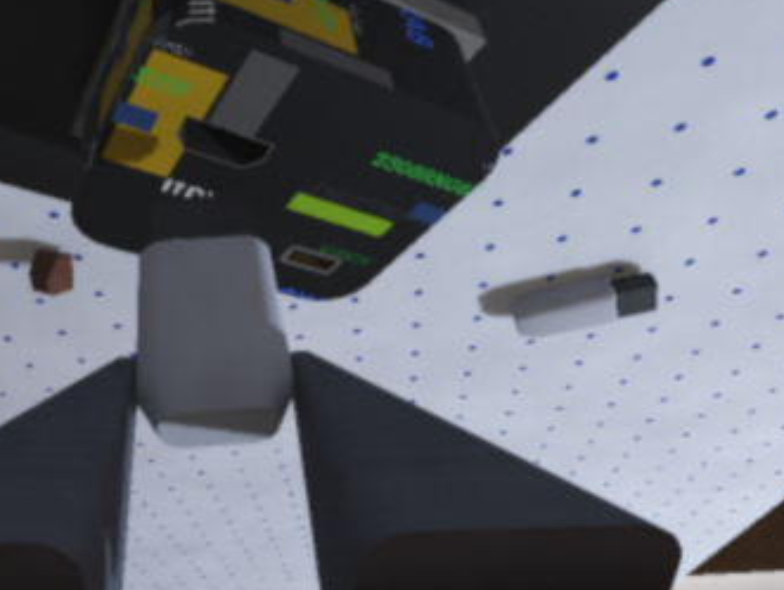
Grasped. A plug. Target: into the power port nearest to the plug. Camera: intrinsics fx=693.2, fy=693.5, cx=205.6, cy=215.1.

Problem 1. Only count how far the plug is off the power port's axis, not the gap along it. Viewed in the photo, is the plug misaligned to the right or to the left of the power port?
Left
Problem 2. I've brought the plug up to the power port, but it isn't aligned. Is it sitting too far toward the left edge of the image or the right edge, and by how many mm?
The left edge, 5 mm
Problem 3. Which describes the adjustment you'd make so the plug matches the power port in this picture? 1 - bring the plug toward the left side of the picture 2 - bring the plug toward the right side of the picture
2
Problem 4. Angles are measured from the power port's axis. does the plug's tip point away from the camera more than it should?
yes
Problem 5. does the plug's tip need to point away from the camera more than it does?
no
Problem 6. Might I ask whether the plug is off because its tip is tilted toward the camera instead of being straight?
No
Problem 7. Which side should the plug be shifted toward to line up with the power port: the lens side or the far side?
the lens side
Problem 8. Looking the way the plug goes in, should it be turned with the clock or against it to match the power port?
With it
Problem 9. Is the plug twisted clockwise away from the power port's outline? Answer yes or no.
No
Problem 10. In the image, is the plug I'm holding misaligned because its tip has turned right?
No
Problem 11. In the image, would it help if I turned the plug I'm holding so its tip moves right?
Yes
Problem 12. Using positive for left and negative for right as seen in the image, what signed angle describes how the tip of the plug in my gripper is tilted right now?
3°
